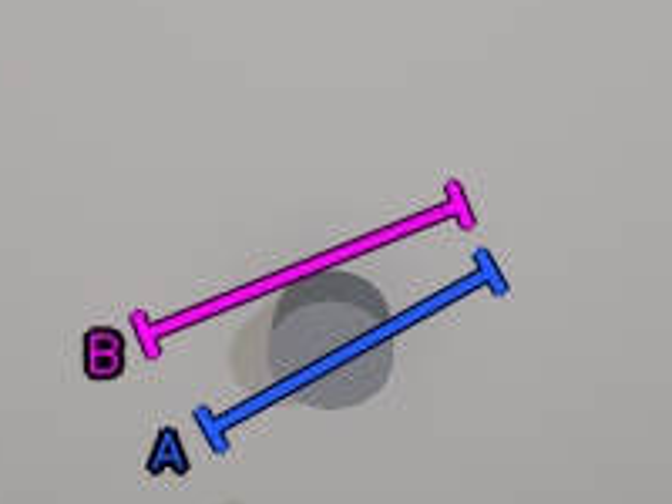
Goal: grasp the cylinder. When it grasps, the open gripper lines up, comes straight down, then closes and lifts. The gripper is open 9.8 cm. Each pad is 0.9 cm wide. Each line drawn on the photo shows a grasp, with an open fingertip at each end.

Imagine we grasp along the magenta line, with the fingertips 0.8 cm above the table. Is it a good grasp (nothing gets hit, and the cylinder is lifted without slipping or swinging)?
No
